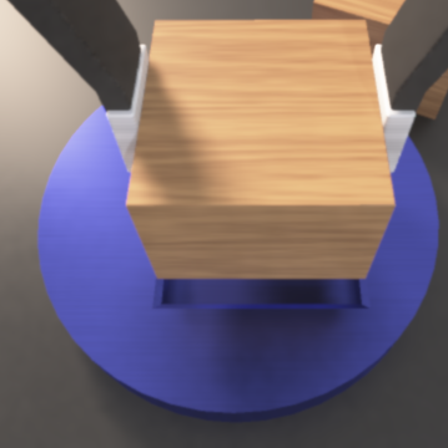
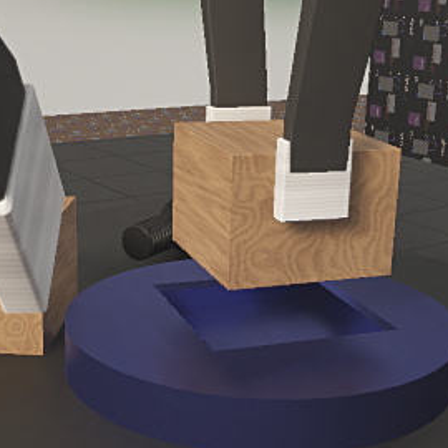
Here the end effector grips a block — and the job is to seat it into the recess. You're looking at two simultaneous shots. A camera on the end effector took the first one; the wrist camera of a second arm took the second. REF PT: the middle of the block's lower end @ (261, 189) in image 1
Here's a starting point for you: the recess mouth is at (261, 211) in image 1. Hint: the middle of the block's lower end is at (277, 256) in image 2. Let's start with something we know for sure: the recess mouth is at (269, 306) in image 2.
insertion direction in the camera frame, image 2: [-0.05, 0.95, 0.31]
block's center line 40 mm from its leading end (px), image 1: (260, 103)

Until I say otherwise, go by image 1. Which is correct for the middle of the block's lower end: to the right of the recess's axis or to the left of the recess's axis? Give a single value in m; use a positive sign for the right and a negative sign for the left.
-0.0001
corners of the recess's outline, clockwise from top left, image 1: (177, 137), (345, 137), (363, 302), (160, 302)

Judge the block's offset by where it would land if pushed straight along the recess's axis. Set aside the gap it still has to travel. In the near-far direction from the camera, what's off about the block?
It's too near the camera.

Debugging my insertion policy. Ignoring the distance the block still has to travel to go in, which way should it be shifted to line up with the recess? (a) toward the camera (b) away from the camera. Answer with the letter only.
b
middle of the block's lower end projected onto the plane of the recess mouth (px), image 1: (261, 216)
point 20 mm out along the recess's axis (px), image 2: (272, 249)

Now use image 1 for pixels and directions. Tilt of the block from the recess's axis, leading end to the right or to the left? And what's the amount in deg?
0 degrees
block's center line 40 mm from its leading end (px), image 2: (282, 137)
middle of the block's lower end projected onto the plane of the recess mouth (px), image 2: (274, 305)
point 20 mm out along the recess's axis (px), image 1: (261, 179)
